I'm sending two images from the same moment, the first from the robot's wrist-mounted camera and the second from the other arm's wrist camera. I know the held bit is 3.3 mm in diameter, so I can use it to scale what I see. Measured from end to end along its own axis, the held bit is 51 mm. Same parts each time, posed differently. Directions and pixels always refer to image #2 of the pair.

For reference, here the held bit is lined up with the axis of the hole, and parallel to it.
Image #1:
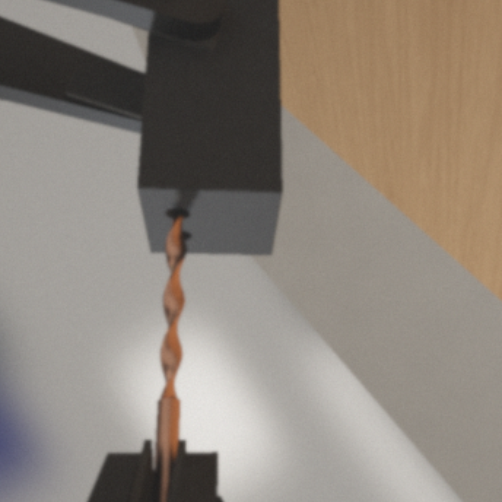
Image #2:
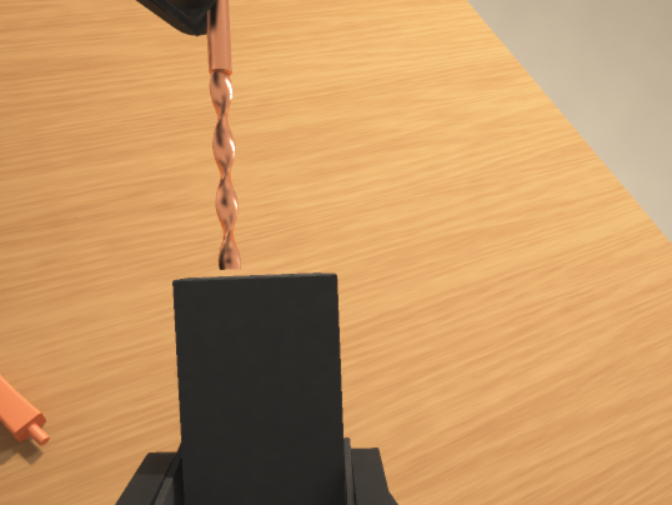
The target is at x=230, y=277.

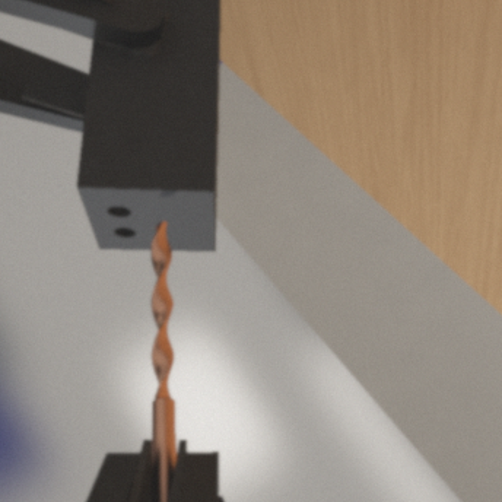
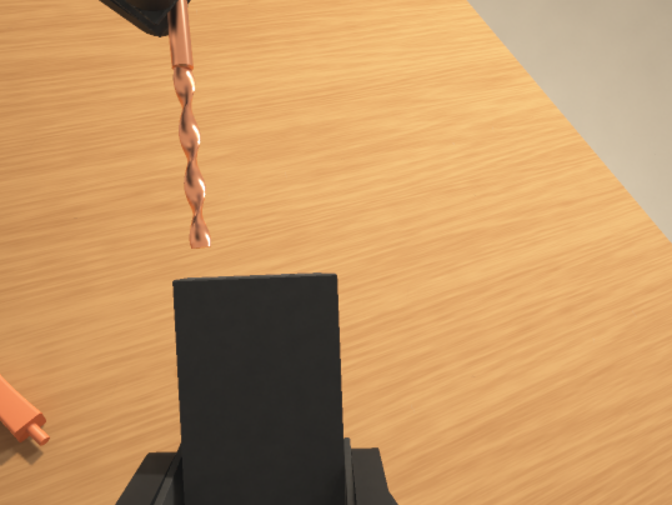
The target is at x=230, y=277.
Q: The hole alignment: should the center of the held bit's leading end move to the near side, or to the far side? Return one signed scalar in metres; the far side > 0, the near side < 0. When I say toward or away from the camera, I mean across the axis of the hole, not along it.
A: -0.0076
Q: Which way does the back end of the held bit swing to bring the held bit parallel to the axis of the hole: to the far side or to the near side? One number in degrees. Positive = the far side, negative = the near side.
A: -3.8
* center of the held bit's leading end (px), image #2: x=201, y=247
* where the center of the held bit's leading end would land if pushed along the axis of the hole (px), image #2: x=202, y=277
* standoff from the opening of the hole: 0.0047 m

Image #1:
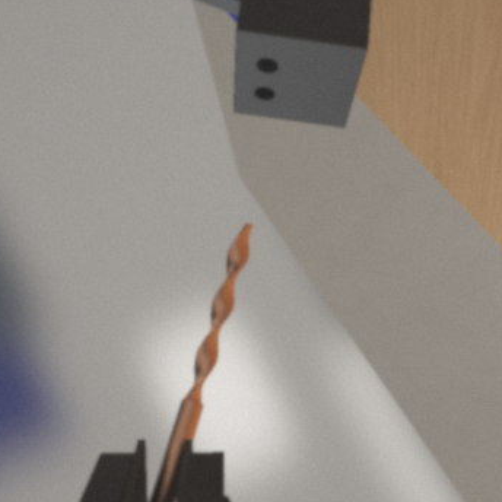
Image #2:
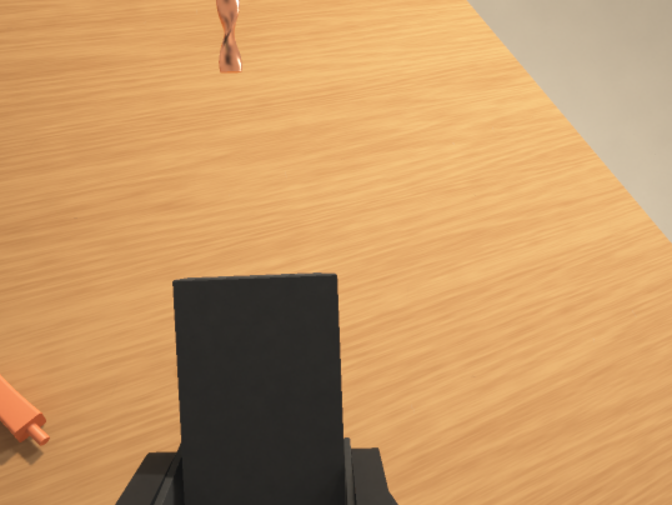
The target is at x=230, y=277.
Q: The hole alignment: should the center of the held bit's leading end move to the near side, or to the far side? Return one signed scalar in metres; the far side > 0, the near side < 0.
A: -0.0001
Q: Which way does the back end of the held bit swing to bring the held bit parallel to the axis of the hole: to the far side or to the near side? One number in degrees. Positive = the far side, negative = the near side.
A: 8.7
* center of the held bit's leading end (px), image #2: x=230, y=72
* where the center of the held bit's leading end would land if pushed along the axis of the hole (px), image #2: x=240, y=276
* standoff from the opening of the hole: 0.0296 m

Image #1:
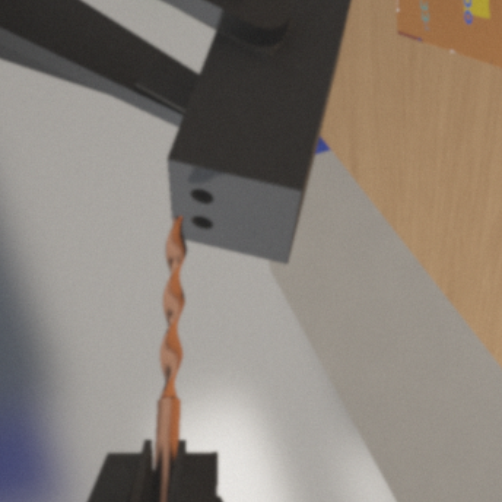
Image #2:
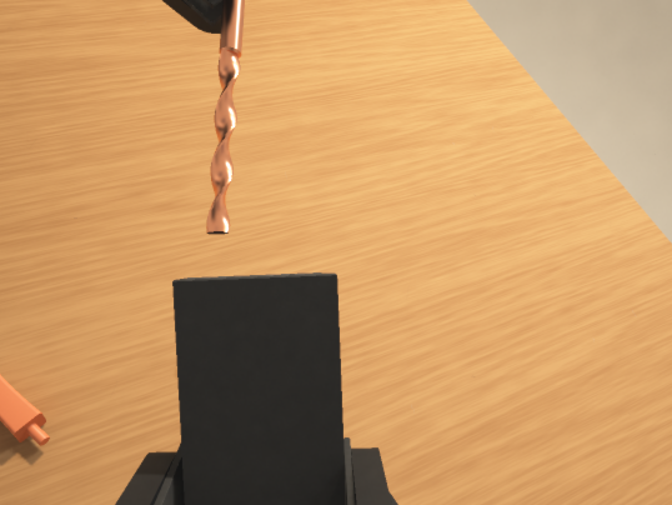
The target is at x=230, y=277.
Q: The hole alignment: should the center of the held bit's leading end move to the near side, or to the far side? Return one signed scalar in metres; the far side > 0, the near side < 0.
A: 0.0021
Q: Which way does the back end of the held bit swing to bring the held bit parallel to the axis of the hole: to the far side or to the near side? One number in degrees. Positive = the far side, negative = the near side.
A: -13.6
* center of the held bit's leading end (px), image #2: x=217, y=232
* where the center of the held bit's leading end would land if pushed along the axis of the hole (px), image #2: x=220, y=277
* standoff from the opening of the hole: 0.0064 m

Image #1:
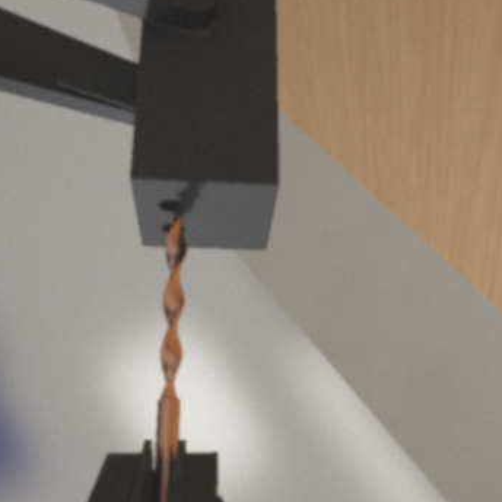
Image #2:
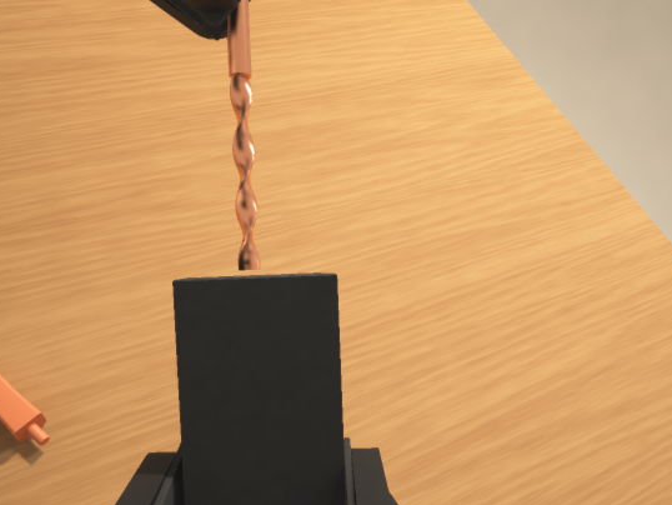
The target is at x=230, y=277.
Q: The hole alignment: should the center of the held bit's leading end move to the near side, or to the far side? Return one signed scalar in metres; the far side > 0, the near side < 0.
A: -0.0009
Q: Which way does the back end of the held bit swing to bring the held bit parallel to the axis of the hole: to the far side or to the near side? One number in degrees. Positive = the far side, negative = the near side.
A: 0.0
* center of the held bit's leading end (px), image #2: x=249, y=270
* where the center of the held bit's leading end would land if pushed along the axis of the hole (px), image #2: x=249, y=276
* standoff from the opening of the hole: 0.0009 m
